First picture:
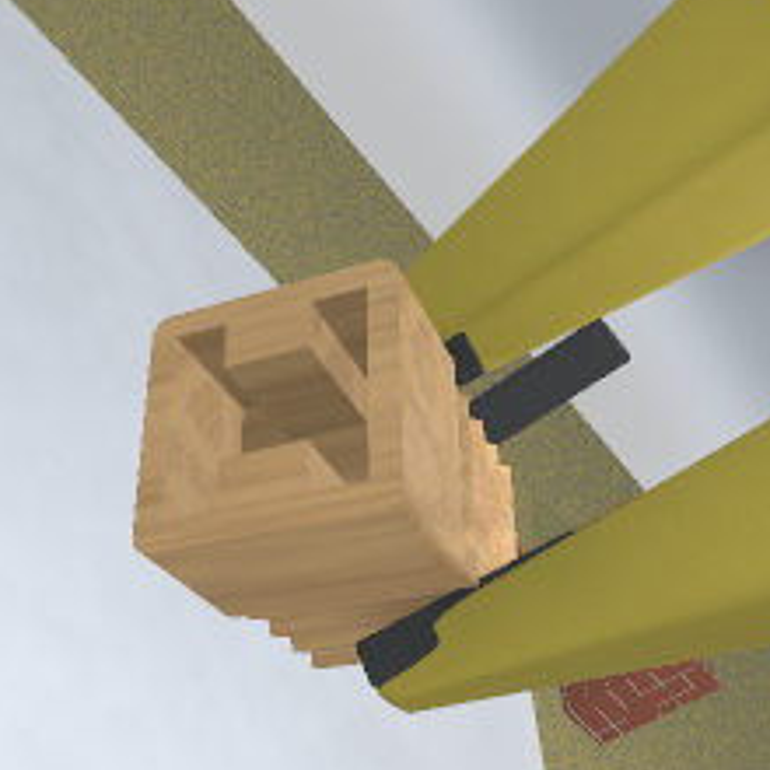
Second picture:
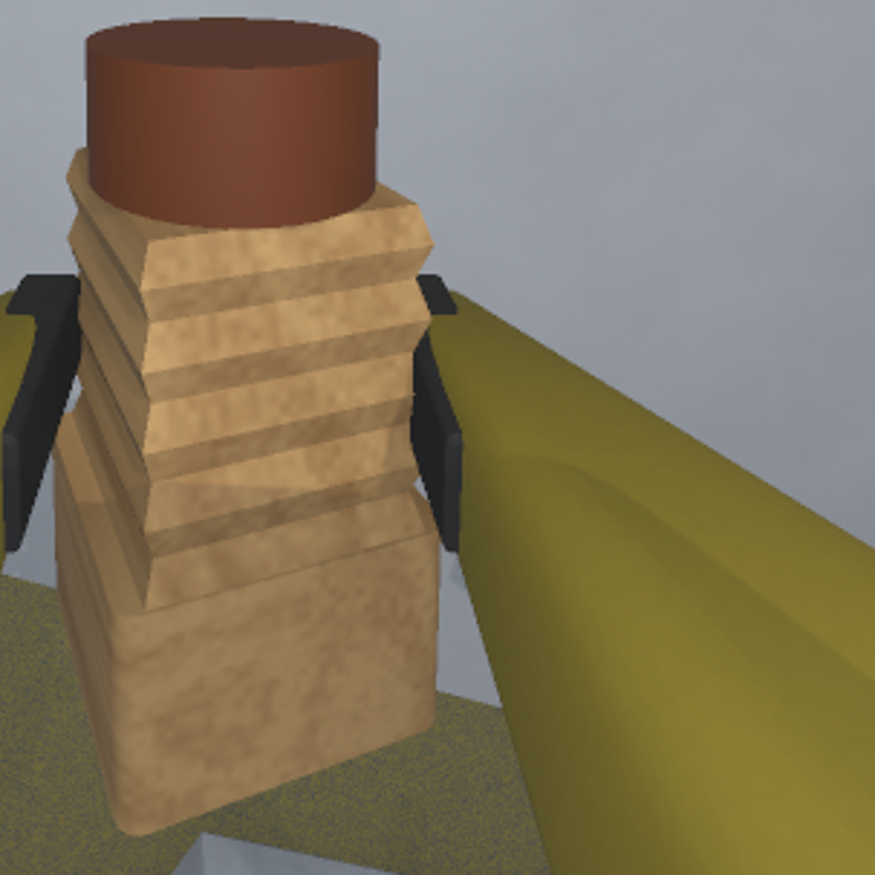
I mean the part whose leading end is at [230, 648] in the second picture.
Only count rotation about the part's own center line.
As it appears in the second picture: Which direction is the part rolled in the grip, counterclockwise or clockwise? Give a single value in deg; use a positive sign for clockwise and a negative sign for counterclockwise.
-21
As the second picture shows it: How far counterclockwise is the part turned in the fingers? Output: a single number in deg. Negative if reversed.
21
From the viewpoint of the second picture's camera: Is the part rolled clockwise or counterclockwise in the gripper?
counterclockwise
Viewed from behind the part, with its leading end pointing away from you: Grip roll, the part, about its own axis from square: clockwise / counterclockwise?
counterclockwise
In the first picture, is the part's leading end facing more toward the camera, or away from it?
toward
